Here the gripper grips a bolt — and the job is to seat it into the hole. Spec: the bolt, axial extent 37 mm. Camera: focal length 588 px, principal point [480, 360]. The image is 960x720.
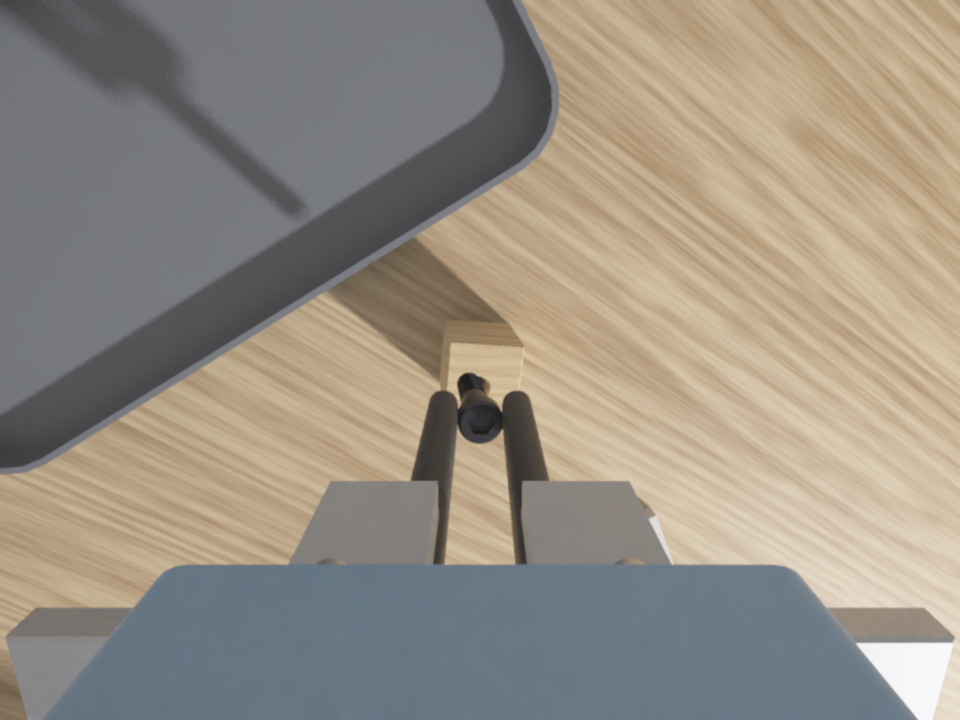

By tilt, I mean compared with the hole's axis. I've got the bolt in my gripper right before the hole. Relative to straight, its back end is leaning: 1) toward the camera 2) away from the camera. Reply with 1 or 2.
1
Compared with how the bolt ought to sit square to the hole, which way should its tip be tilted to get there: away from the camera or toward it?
Toward it
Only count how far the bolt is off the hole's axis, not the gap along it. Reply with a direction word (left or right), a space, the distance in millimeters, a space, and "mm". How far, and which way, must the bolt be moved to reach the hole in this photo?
right 2 mm
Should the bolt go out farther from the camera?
Yes
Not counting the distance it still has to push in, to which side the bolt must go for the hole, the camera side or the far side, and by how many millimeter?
To the far side, 6 mm.
